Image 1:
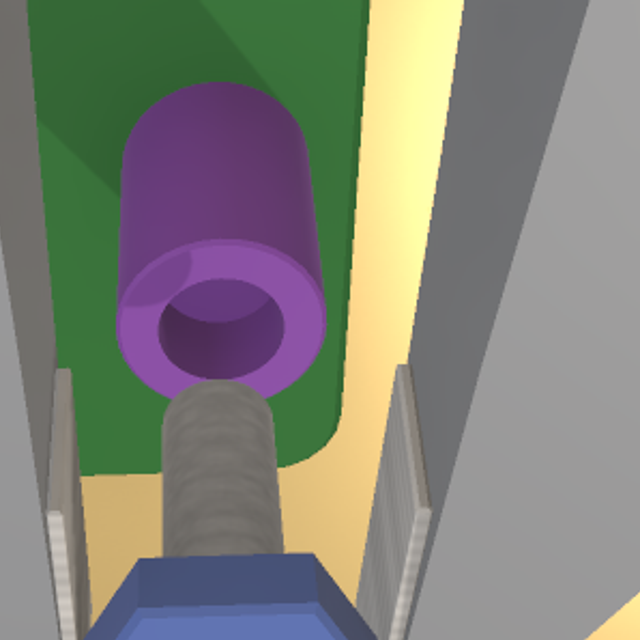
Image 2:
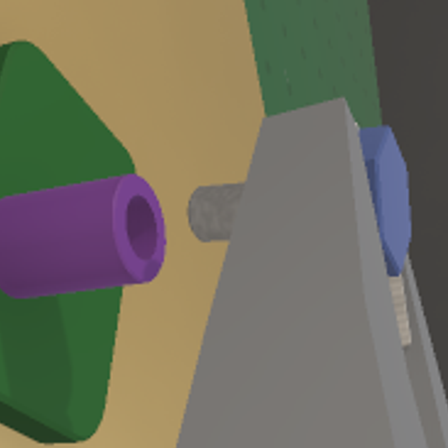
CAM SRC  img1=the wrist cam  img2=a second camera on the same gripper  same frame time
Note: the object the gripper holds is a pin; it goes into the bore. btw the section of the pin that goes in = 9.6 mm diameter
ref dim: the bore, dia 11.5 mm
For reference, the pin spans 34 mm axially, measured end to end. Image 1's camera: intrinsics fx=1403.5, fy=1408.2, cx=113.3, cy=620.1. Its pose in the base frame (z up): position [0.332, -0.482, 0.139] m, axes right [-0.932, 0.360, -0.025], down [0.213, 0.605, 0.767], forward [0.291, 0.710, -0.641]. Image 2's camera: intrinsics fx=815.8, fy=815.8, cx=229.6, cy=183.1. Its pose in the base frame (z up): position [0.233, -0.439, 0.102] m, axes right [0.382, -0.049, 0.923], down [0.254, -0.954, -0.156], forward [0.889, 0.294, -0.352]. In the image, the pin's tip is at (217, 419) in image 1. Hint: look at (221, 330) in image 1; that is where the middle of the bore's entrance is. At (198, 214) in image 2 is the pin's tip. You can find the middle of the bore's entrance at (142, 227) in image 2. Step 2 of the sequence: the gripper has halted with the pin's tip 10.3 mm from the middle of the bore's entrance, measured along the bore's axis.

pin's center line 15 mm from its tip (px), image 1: (222, 533)
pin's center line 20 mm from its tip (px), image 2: (309, 206)
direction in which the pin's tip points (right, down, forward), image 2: [-0.91, 0.08, 0.40]
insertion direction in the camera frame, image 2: [-0.92, 0.16, 0.35]
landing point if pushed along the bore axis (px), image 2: (144, 222)
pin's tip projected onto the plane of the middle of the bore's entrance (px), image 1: (214, 342)
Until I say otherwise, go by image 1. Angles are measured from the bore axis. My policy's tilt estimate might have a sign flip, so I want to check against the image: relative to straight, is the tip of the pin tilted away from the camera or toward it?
The tip is tilted away from the camera.
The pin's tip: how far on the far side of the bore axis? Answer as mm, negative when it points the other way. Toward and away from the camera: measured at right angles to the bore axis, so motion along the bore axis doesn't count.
1
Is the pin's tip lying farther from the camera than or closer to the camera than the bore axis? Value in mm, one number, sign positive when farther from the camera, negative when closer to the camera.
1
